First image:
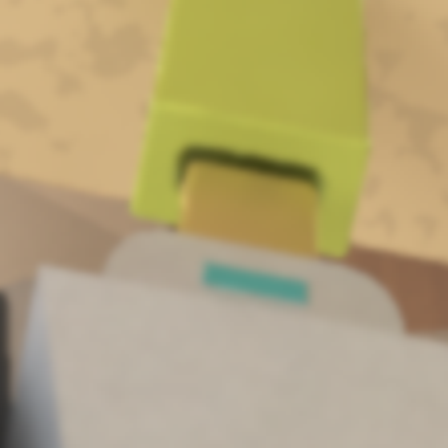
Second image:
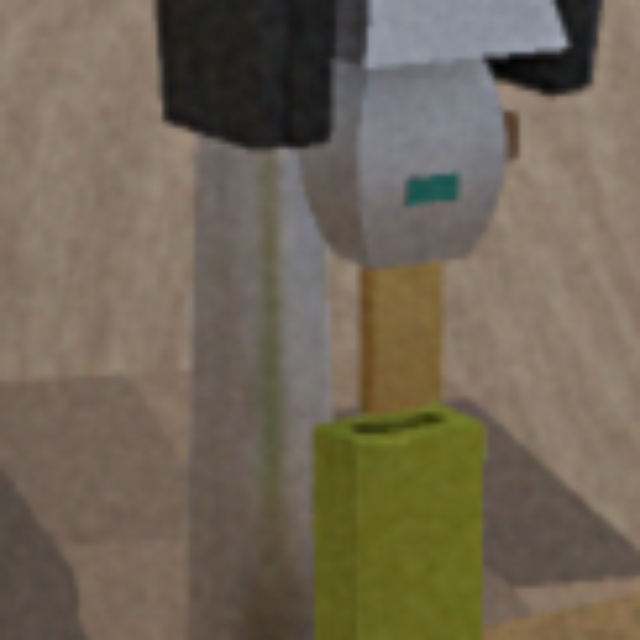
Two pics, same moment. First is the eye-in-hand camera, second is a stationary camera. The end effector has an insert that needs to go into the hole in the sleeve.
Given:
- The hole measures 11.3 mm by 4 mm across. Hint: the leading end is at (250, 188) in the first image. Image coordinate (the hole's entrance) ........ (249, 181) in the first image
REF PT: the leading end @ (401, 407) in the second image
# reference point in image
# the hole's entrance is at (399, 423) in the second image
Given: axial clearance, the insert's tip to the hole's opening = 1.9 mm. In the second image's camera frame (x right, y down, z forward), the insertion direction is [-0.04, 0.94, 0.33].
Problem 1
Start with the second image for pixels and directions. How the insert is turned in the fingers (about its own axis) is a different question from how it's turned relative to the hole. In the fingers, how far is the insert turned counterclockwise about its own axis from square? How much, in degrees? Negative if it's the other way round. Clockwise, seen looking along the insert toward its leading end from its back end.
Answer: -11.7

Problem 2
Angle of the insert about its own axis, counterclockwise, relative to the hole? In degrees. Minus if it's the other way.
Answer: 0.0

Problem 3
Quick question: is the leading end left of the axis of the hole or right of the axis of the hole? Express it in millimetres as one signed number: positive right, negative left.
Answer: 0.2
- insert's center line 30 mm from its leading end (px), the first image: (234, 402)
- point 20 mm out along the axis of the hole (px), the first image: (240, 312)
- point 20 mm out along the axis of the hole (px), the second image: (400, 246)
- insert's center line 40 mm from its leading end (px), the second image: (403, 46)
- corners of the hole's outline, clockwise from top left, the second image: (346, 426), (431, 411), (451, 420), (366, 435)
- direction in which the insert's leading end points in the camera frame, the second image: [-0.04, 0.94, 0.33]
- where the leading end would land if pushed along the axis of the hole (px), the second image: (400, 424)
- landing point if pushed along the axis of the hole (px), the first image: (251, 176)

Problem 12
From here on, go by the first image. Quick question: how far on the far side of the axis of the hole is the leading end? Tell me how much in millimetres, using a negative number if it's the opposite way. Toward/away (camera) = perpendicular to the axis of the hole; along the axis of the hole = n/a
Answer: -0.4
